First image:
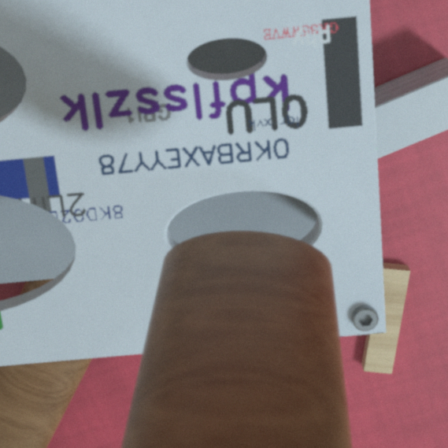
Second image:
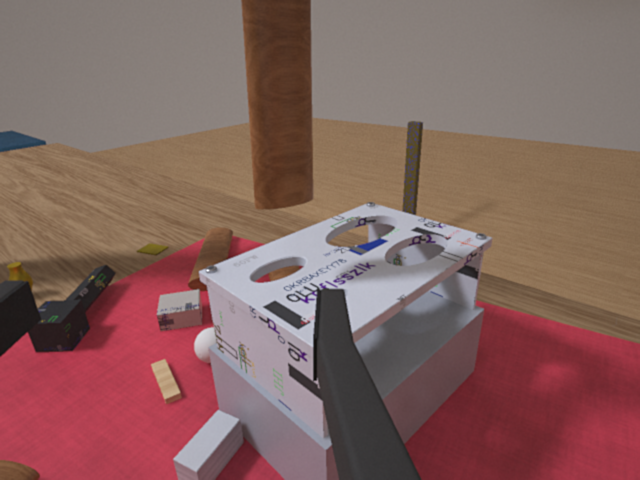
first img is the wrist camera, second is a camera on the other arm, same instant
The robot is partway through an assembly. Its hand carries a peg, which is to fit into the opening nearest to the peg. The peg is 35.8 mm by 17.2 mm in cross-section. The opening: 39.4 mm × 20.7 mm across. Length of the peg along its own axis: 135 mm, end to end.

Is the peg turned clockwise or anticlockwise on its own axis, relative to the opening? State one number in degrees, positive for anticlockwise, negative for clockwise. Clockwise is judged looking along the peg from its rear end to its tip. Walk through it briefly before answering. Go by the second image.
Across its tip, its midline runs from [256, 208] to [311, 197]
Matched to the opening, that would run from [258, 209] to [309, 196]
So it's rolled about 6° clockwise
Answer: -6
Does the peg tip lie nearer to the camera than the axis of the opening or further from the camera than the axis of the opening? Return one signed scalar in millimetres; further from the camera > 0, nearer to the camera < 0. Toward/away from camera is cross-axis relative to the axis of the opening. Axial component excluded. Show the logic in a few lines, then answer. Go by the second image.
The second image: tip at [285, 202], opening at [279, 268]
The first image: tip at [247, 267], opening at [243, 230]
Let g be the gap along the axis, d the offset away from the second image's camera, and s the offset to the right in the second image
s ≈ 5.9 mm
In the second image it looks 34.8 mm out along the axis: 0.88 g + 0.48 d - 0.01 s = 34.8
In the first image it looks 0.3 mm across the axis (right is positive): -0.6 d - 0.8 s = 0.3
Solving: g = 44.2 mm, d = -8.4 mm
Answer: -8.4
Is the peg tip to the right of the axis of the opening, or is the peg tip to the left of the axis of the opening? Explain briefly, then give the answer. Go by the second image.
Tip at [285, 202], opening at [279, 268]
Gap along the axis ≈ 44.1 mm
Pushed straight in, it lands at [289, 274]
Its miss has a component of 10.0 px to the right
Scale that way ≈ 1.7 px/mm
Offset = 10.0 / 1.7 = 5.9 mm
Answer: Right
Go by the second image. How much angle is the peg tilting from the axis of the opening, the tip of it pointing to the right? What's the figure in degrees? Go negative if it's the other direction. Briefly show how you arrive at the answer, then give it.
Tip at [285, 202]
50 mm back along its center line: [281, 104]
If it were straight, that would be at [278, 105]
The difference has a component of 2.8 px to the right
At about 2.05 px/mm, that's 2.8 / 2.05 = 1.4 mm
Its rear end leans asin(1.4 / 50) = 2° that way, so its tip points to the left
Answer: -2
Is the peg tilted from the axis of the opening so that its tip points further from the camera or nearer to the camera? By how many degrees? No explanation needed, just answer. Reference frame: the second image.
4 degrees nearer
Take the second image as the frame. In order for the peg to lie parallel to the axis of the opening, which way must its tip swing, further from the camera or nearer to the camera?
Further
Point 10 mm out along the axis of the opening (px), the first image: [244, 246]
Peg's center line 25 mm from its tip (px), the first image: [243, 328]
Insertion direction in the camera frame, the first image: [0.00, -0.31, 0.95]
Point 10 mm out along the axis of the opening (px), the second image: [278, 253]
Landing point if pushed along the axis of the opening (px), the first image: [241, 193]
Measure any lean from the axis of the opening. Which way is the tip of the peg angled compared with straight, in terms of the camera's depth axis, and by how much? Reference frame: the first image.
Toward the camera, 2°
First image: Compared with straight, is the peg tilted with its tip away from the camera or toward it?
It's tilted with its tip toward the camera.
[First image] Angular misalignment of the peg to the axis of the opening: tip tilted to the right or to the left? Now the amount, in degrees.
4 degrees right
